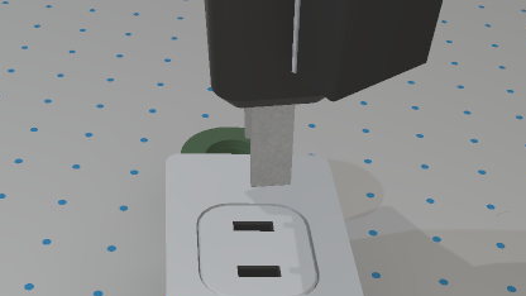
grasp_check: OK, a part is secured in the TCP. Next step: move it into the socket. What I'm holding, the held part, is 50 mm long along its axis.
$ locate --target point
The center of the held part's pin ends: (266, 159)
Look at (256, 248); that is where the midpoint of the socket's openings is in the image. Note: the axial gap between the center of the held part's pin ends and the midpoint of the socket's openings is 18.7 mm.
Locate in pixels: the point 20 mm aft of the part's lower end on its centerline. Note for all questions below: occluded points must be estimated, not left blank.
(269, 42)
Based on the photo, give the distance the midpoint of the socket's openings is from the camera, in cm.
13.3 cm
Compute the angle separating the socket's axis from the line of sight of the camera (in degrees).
50°
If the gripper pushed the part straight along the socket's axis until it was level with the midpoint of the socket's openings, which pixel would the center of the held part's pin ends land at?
(256, 248)
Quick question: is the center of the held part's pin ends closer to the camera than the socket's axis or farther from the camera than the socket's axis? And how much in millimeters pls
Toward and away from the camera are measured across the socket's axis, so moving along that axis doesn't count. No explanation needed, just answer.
0.0 mm
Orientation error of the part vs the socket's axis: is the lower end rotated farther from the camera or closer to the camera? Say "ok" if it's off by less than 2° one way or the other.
farther
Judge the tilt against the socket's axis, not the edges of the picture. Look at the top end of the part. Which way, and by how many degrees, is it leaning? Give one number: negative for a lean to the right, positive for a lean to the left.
+5°
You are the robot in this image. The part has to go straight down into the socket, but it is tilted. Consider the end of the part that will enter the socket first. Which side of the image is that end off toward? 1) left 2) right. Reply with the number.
2
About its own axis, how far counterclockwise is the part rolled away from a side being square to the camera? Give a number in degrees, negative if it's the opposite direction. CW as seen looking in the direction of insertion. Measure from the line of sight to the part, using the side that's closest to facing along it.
6
